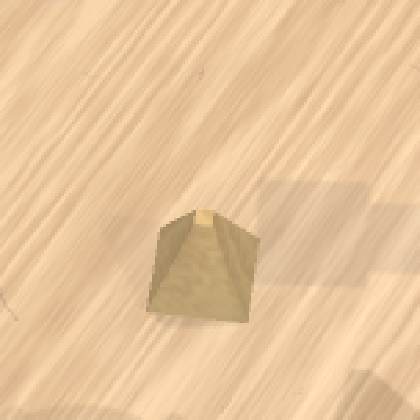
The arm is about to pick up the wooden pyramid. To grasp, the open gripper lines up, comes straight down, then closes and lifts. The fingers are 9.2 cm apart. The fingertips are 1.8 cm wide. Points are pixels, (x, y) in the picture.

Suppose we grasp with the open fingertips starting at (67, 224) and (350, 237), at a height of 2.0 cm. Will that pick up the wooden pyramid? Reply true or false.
true
